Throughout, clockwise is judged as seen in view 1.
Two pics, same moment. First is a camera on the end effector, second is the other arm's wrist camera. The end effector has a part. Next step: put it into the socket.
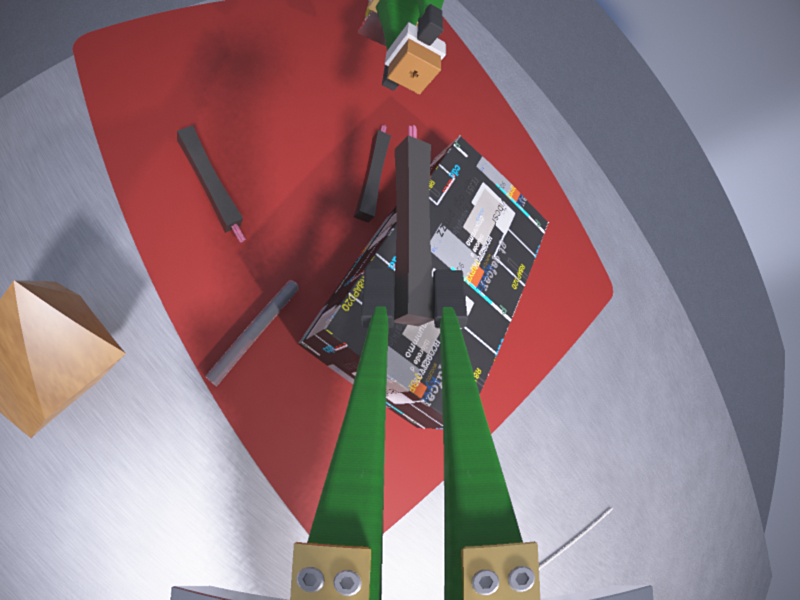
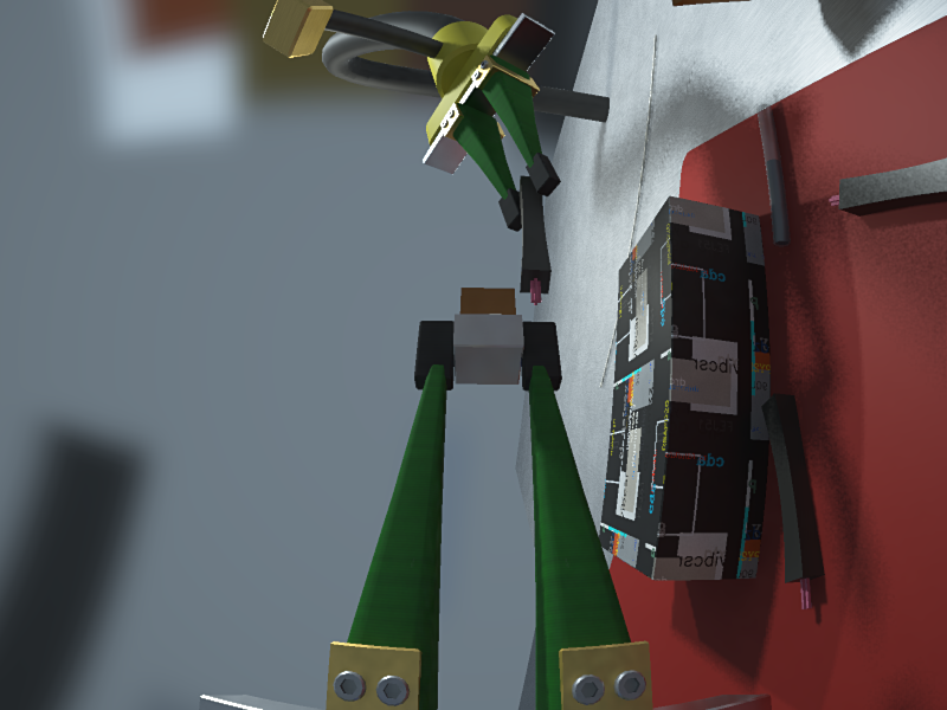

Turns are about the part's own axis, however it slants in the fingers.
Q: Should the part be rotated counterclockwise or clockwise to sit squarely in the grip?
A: counterclockwise

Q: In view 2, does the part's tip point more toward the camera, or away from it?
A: toward
